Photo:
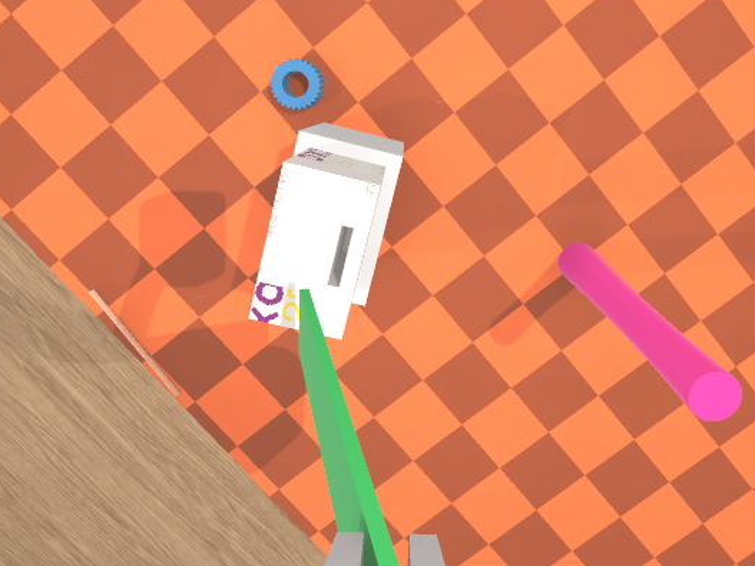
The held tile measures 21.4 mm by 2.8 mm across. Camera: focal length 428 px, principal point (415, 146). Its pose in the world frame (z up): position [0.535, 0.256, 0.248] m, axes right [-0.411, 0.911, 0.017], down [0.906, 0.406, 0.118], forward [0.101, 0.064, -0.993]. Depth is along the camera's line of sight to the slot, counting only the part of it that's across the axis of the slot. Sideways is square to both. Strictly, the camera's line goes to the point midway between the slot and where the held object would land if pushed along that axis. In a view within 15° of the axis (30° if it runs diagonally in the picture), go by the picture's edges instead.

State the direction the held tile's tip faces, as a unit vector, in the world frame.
[0.09, -0.36, -0.93]
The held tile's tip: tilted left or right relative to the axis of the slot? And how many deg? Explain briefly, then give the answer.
Tip at (303, 319)
50 mm back along its center line: (337, 446)
If it were straight, that would be at (243, 447)
The difference has a component of 86.0 px right
At about 4.78 px/mm, that's 86.0 / 4.78 = 18.0 mm
Its rear end leans asin(18.0 / 50) = 21° that way, so its tip points left
Answer: 21° left
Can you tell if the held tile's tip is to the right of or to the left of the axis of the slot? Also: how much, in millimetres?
2.7 mm left
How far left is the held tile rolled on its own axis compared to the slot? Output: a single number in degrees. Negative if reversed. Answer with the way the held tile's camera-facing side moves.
+11
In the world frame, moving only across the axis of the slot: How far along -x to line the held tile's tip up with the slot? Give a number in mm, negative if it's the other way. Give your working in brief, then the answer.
Move right ≈ 2.7 mm, along [0.00, 1.00, 0.00]
Move to the far side ≈ -15.6 mm, along [1.00, 0.00, 0.00]
x: 2.7 × 0.0 + -15.6 × 1.0 = -15.6 mm
Answer: +15.6
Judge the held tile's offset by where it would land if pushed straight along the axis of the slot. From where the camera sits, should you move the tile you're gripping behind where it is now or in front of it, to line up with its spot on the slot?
In front
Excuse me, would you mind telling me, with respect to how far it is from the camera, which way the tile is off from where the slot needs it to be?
Too far from the camera
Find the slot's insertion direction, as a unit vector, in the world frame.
[0.00, 0.00, -1.00]
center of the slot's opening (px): (340, 257)
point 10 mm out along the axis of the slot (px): (335, 268)
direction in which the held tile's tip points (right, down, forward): [-0.38, -0.17, 0.91]
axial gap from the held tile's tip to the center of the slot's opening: 19.3 mm
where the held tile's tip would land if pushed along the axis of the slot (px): (316, 292)
